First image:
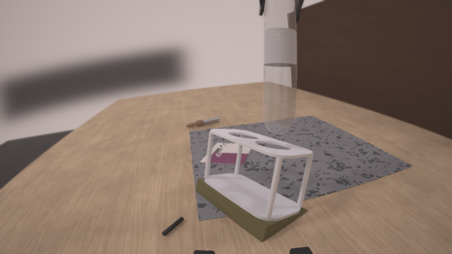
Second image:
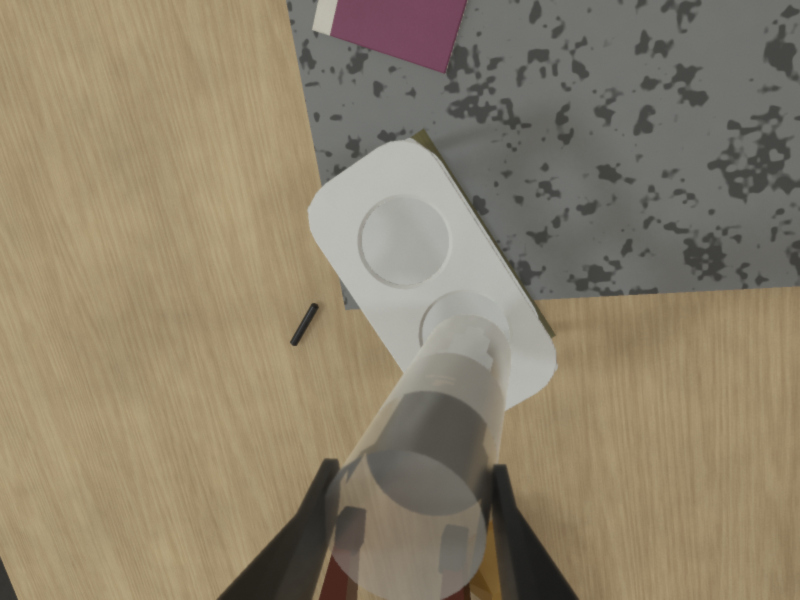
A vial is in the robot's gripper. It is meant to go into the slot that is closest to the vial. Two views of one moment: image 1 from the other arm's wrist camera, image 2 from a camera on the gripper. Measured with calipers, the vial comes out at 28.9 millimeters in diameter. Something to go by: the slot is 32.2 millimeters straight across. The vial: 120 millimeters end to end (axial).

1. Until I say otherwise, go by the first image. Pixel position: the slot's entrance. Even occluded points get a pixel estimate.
(274, 144)
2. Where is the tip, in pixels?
(278, 133)
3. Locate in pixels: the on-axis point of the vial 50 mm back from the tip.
(280, 76)
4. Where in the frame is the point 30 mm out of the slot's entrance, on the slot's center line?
(279, 111)
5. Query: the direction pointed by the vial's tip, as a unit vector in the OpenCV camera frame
[-0.01, 0.99, 0.14]
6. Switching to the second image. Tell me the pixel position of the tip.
(471, 346)
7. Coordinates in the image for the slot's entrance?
(465, 335)
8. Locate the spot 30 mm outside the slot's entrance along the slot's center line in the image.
(466, 358)
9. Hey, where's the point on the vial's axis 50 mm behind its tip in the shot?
(453, 393)
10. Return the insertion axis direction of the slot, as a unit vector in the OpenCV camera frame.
[0.11, -0.19, 0.98]
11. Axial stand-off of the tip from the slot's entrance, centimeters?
1.09 cm
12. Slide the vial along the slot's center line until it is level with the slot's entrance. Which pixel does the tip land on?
(471, 338)
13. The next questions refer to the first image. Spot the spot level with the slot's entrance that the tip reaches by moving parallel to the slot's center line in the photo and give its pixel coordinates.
(276, 145)
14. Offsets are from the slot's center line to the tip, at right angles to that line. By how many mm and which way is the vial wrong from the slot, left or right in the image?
2.3 mm right
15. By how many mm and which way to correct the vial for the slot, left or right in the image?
2.3 mm left
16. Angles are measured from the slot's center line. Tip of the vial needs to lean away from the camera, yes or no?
No
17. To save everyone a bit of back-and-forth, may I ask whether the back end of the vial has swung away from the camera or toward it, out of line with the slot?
Toward
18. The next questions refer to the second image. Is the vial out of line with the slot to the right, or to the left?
right
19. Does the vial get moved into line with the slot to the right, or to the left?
left
